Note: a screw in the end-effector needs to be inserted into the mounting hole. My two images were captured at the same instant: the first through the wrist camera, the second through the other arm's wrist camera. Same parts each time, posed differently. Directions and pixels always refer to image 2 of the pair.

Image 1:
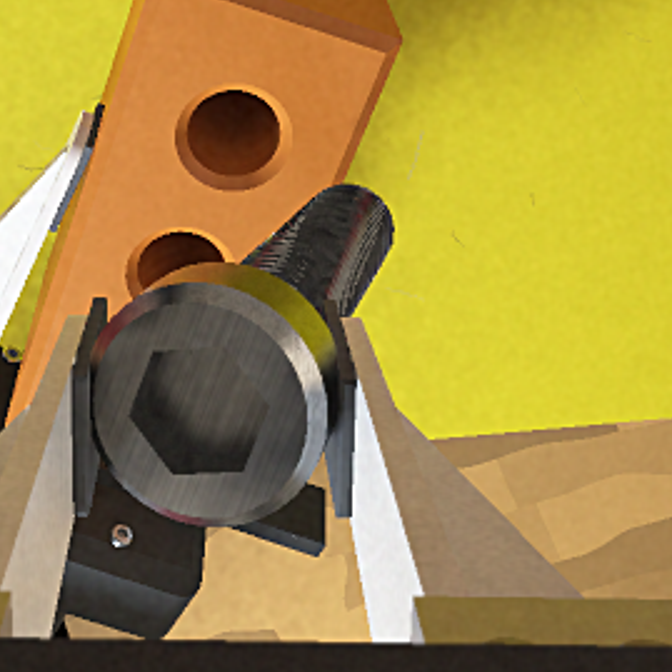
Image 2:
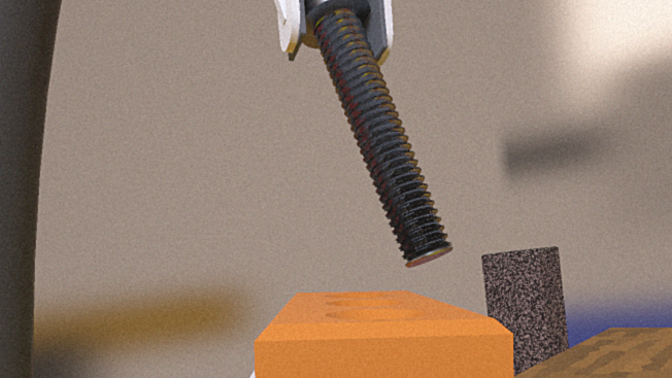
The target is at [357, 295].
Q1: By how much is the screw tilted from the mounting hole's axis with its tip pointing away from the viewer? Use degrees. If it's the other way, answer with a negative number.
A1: -8

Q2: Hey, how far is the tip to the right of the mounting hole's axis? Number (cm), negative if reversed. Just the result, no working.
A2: 2.25
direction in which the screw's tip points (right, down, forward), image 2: [0.36, 0.93, -0.12]
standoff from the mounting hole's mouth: 1.10 cm

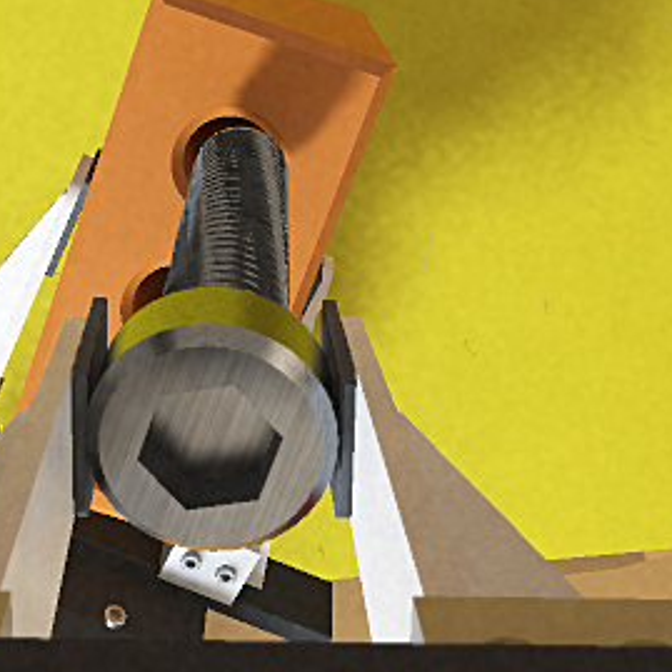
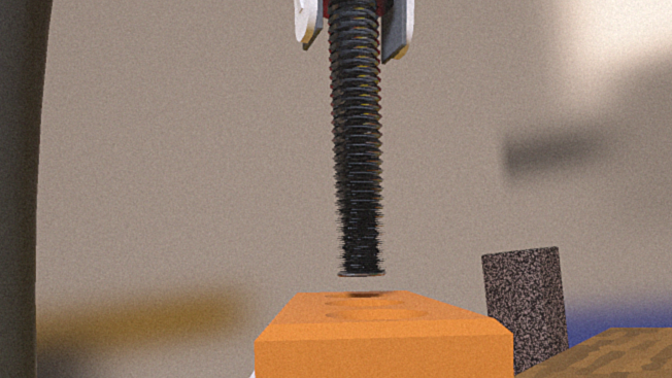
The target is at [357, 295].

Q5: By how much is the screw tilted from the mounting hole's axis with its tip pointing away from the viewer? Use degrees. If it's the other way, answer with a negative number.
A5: 2

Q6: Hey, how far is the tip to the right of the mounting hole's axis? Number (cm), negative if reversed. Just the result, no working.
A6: 0.16
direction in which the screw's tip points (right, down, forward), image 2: [0.03, 1.00, 0.06]
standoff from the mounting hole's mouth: 0.61 cm
